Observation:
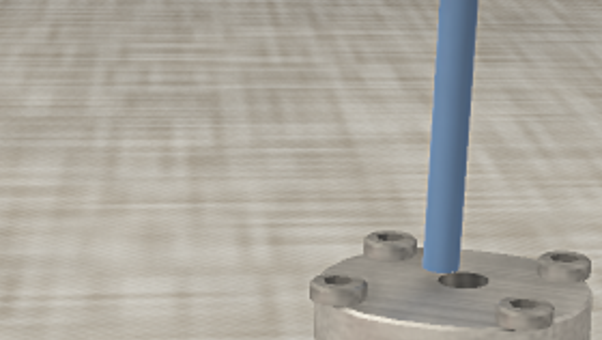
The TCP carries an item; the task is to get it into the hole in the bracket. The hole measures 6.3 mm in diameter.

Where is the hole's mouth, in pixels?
x=463, y=280
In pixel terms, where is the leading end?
x=440, y=267
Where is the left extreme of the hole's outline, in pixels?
x=438, y=279
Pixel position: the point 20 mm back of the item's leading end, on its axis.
x=451, y=106
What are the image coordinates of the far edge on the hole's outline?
x=463, y=272
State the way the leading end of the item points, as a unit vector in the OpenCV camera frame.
[-0.08, 0.93, 0.35]
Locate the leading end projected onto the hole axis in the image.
x=464, y=268
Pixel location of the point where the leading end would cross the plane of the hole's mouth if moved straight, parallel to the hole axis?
x=440, y=279
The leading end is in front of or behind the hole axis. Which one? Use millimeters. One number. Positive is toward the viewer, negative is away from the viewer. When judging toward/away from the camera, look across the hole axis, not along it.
-0.1
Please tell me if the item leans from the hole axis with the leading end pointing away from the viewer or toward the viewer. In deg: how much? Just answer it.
1° away
